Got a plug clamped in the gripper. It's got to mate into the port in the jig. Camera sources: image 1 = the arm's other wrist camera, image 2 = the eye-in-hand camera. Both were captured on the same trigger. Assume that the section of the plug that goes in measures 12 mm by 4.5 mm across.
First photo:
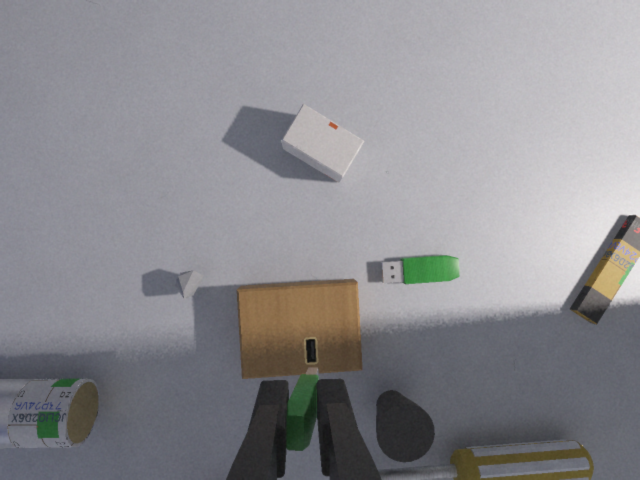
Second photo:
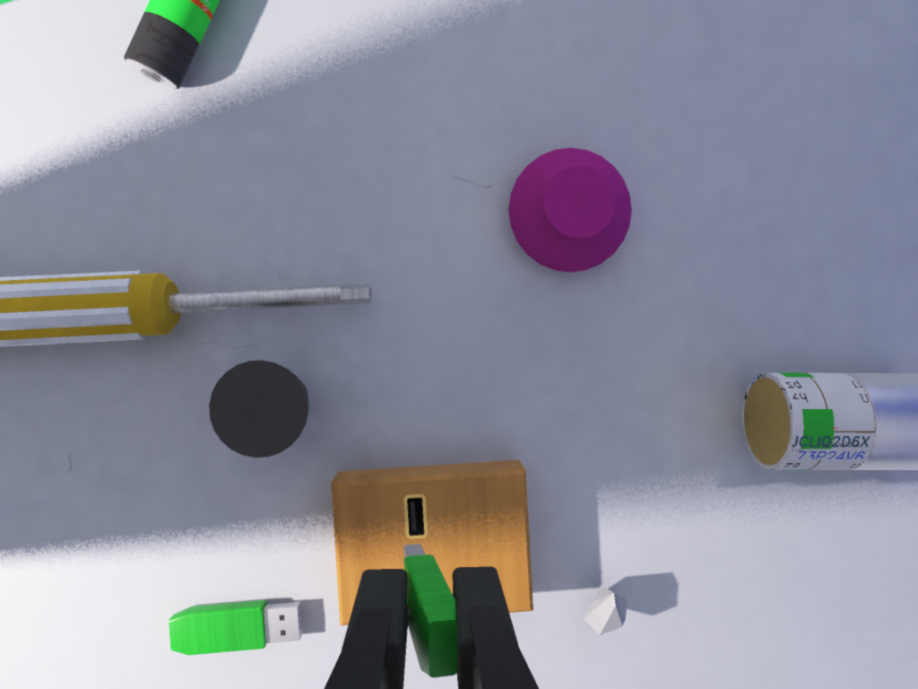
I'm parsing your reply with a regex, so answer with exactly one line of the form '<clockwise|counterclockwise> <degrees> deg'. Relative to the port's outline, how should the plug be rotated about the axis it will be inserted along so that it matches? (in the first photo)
counterclockwise 3 deg
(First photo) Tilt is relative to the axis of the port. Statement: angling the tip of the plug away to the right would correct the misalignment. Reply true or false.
false
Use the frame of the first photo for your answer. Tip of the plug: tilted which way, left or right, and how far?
9° to the right
